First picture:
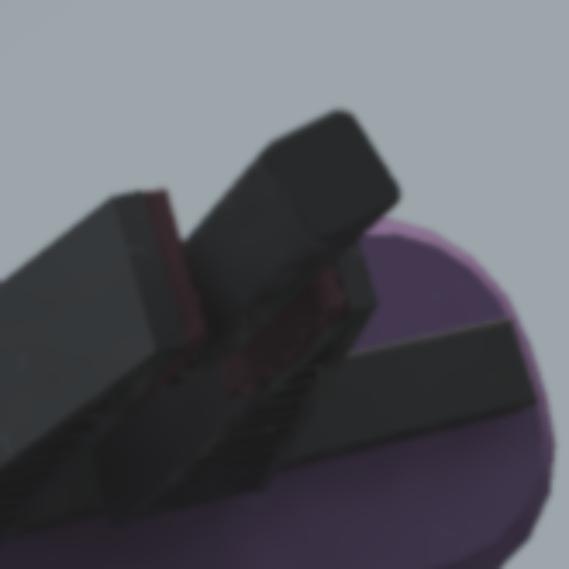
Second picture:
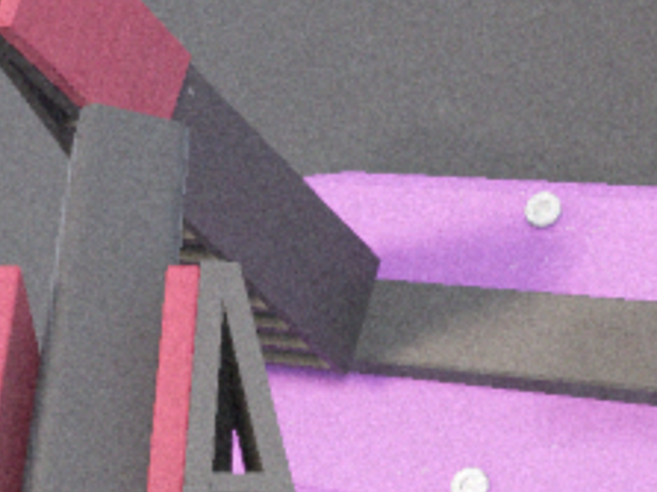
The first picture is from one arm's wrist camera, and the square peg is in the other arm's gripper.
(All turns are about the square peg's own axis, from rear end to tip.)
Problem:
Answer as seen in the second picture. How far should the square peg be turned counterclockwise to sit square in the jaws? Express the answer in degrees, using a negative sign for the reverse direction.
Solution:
17
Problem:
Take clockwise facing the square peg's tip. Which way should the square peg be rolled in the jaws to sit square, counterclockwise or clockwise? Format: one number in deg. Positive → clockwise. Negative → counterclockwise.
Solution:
17
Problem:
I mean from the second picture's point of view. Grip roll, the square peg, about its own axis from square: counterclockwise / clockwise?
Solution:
Clockwise
